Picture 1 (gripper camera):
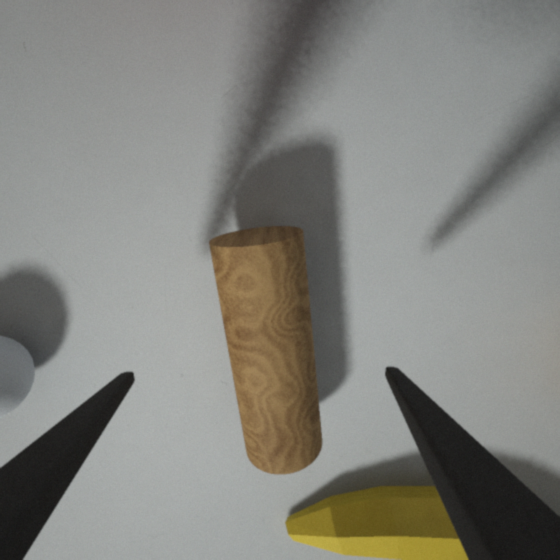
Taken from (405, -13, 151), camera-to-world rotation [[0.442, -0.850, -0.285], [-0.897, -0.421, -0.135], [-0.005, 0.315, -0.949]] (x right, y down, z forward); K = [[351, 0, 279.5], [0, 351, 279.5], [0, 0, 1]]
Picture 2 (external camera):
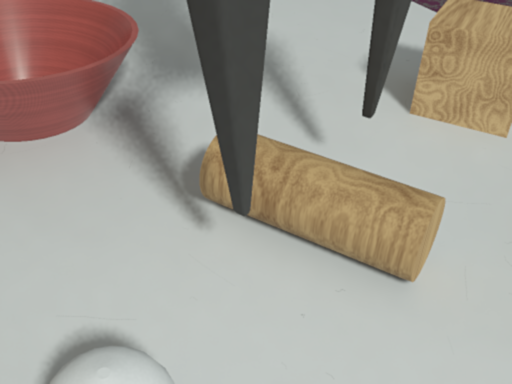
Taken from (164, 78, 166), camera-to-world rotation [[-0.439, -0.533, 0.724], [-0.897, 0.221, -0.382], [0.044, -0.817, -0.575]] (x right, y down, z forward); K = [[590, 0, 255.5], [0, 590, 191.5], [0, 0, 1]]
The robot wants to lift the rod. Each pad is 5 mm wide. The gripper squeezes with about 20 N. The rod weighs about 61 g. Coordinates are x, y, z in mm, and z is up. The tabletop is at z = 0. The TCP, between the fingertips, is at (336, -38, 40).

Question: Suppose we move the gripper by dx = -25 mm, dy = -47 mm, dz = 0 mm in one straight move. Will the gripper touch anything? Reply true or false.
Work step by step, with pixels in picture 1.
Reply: Path of the gripper's tip: (259, 374) to (338, 466)
Height above the table: 40 mm to 40 mm
Nothing is in the way.
Answer: false
